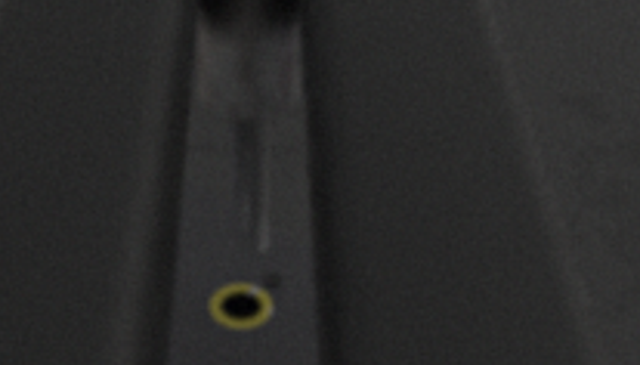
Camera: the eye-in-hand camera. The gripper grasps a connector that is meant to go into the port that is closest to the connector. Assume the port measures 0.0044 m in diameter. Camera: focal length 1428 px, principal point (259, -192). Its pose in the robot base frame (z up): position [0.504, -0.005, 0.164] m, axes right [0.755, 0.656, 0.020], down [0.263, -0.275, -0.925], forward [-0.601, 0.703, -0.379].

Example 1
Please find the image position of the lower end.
(249, 248)
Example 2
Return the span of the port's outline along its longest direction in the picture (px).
43 px
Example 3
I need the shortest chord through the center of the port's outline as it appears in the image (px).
30 px
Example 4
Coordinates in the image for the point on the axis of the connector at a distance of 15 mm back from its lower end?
(249, 119)
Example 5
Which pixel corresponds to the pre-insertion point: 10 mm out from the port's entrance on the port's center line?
(242, 226)
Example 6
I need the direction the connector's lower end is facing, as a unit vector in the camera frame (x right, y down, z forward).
[0.00, 0.94, 0.33]
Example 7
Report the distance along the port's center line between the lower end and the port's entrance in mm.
5.5 mm
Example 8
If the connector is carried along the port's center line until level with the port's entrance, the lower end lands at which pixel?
(248, 291)
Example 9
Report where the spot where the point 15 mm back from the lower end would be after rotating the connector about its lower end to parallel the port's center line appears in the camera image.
(252, 124)
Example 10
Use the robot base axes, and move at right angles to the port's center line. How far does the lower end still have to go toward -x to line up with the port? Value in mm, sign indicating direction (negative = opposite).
-0.9
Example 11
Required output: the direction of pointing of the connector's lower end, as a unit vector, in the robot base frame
[0.05, -0.03, -1.00]
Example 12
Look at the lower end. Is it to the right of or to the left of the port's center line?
right
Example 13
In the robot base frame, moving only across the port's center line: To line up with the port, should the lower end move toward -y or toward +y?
-y
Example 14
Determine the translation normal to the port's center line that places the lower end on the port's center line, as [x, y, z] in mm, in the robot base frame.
[0.9, -2.2, 0.0]
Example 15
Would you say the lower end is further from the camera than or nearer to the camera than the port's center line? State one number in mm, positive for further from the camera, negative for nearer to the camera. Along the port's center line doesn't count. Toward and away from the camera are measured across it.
2.2
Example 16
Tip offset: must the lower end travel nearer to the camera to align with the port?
yes
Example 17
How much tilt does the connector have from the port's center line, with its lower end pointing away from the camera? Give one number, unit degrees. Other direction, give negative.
-3
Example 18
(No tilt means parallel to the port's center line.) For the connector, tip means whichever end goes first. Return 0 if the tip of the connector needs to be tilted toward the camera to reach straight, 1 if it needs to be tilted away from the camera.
1
